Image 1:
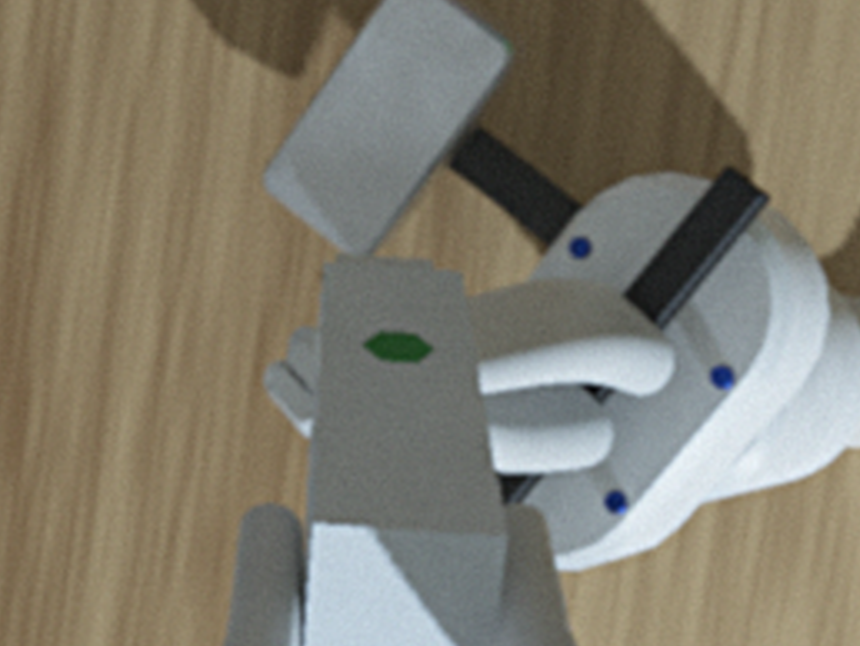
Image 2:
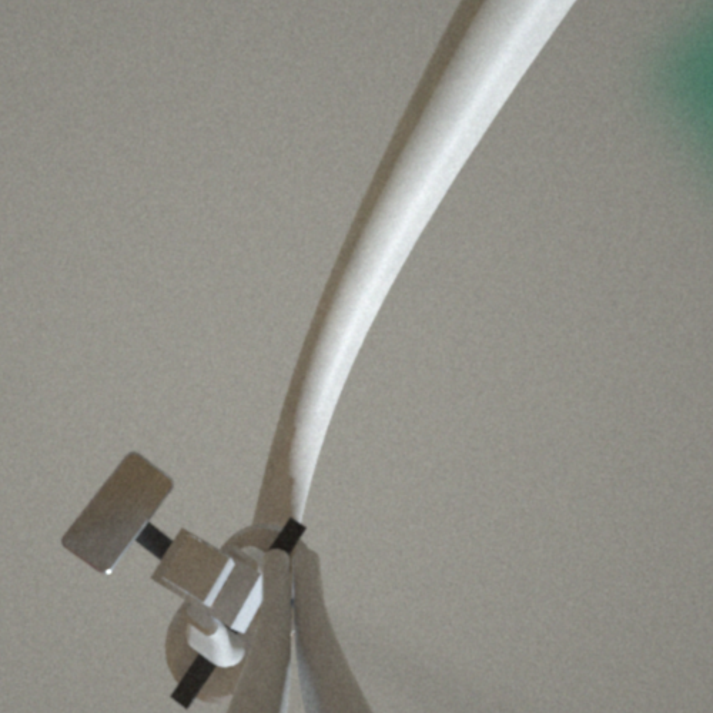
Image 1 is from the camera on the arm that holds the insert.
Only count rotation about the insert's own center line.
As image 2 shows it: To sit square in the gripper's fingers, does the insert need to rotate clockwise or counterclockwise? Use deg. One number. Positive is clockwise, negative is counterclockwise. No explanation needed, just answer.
4
